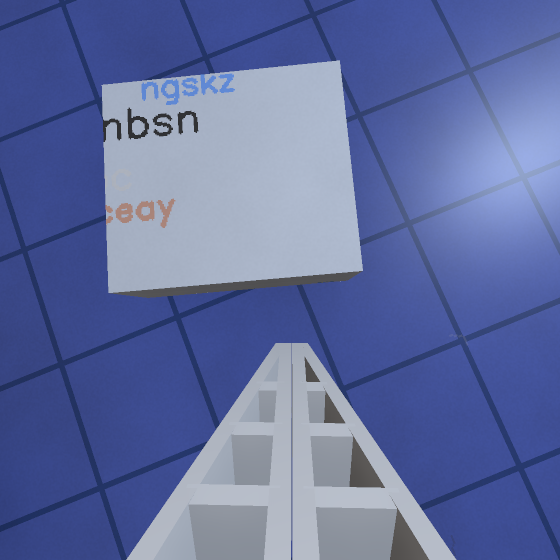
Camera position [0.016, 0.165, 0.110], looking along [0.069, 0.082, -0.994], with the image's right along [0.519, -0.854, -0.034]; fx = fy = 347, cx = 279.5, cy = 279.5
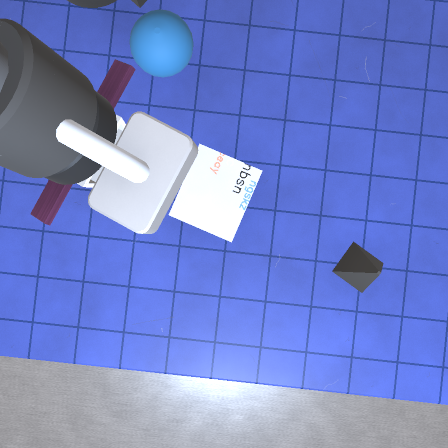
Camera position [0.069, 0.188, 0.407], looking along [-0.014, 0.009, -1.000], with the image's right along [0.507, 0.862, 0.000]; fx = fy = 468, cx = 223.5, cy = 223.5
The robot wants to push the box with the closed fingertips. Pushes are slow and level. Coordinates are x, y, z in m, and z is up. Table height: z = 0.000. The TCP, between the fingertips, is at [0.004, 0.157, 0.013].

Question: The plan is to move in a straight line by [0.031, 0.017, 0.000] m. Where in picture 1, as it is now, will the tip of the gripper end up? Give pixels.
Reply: [297, 240]

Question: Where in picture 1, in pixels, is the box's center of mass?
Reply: [234, 190]

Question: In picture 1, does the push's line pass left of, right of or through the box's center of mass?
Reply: Right of it

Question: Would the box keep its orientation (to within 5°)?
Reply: No.

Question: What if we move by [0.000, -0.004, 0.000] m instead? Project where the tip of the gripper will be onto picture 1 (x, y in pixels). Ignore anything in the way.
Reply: [305, 376]

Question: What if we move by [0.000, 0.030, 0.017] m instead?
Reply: [178, 308]
